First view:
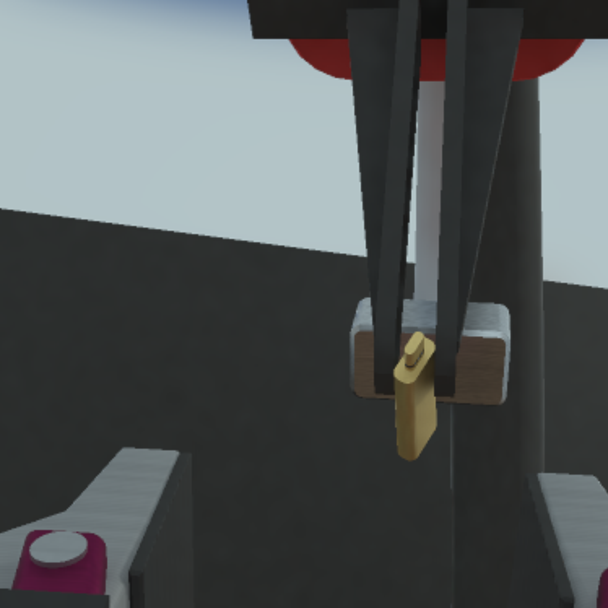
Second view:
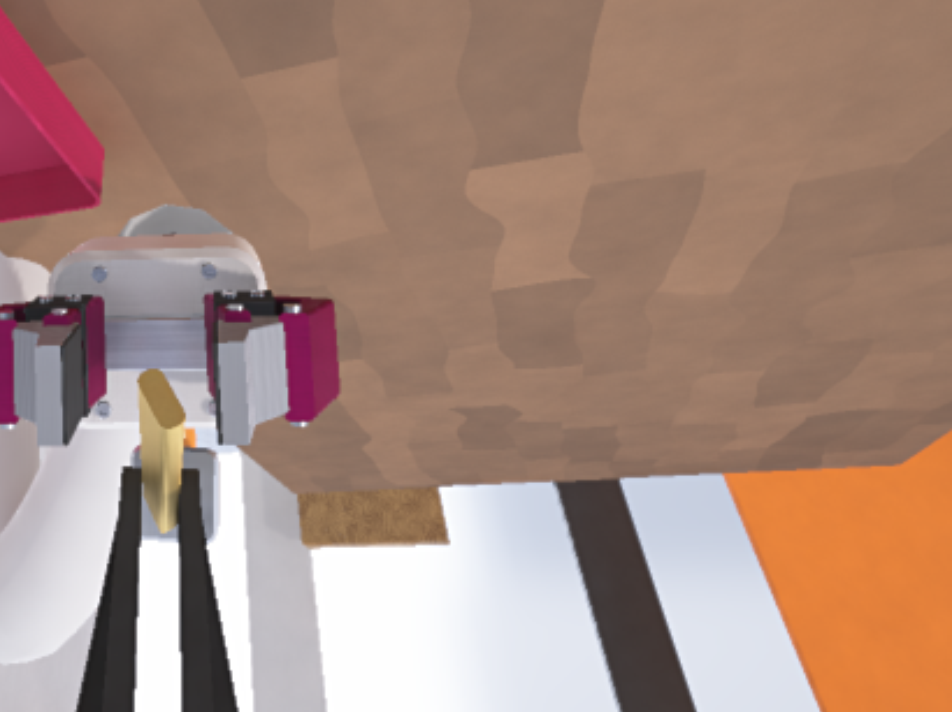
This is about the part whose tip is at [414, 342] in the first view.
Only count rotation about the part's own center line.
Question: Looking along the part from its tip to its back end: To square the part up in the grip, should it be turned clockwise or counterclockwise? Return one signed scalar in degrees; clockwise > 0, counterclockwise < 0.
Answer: -28

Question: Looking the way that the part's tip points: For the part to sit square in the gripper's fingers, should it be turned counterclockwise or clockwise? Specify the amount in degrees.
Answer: clockwise, 28°

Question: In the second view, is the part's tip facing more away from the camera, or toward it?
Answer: away
